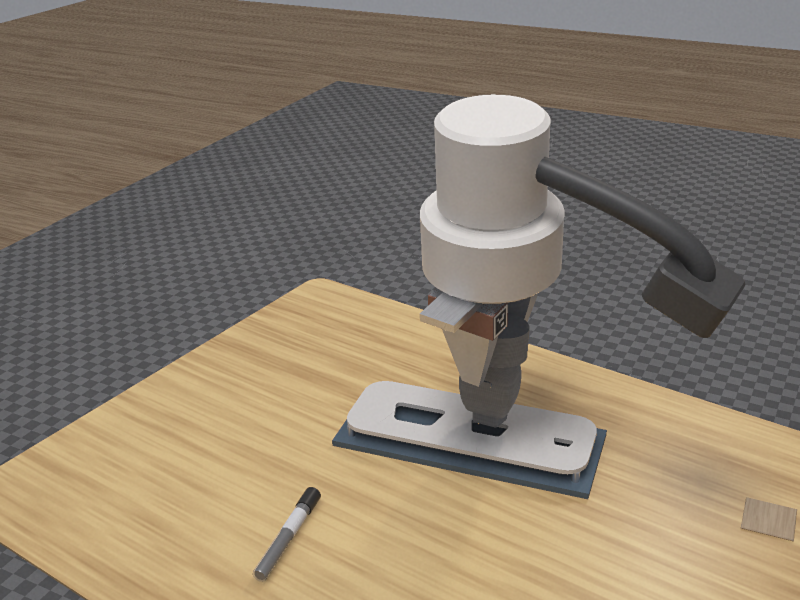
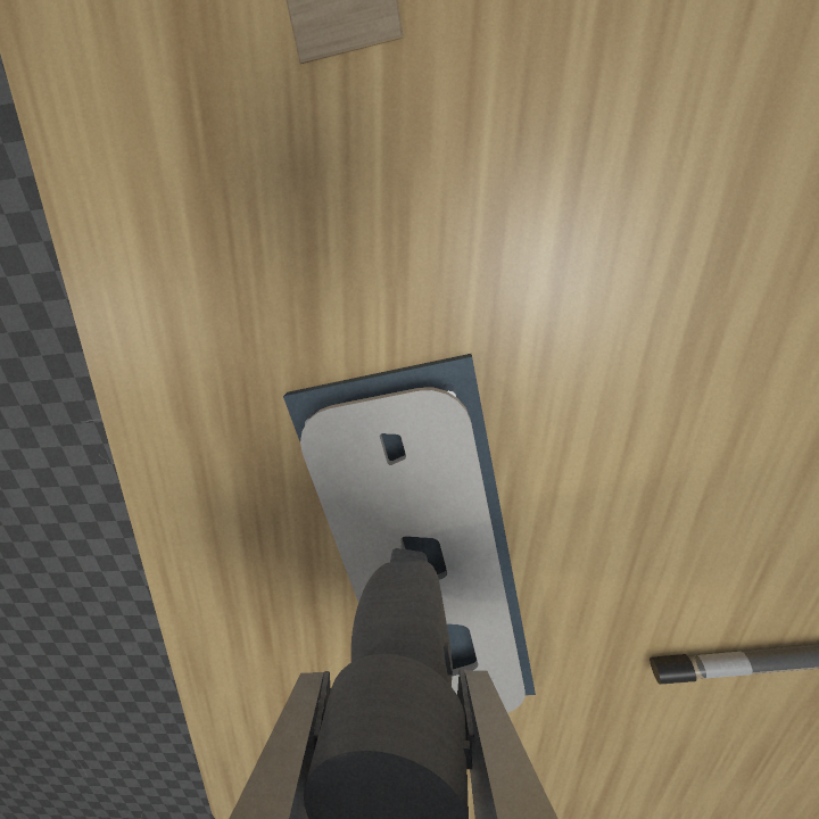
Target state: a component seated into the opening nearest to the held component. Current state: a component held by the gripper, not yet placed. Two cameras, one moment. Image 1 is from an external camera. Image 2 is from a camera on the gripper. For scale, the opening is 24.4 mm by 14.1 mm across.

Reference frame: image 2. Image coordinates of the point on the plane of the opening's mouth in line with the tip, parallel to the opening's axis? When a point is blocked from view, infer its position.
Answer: (413, 565)

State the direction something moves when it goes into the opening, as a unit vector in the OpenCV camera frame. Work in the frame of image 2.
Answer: [0.07, -0.38, 0.92]

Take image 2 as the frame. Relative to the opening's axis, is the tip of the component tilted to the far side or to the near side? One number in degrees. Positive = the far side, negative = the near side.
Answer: 1.3

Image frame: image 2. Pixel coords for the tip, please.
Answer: (413, 570)

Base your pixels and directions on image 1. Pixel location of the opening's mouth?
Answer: (488, 428)

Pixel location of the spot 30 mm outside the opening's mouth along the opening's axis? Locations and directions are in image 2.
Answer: (421, 630)

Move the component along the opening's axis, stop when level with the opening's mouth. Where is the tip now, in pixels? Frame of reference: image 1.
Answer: (487, 423)

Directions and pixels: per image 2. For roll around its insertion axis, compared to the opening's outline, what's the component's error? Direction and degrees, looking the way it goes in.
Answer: Clockwise 4.2°

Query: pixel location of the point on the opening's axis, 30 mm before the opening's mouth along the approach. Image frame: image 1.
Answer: (489, 389)

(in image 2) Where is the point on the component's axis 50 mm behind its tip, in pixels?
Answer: (397, 709)

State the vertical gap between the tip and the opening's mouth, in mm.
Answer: 3 mm

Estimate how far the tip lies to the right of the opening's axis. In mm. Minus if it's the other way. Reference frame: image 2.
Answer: -4

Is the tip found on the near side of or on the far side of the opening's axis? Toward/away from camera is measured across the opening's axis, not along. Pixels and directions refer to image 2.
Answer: Far side

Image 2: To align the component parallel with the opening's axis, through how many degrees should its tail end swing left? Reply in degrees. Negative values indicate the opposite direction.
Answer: -0.8

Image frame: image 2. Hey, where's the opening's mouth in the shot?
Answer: (425, 560)

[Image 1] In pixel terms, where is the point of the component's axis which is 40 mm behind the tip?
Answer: (490, 367)

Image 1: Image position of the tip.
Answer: (487, 419)
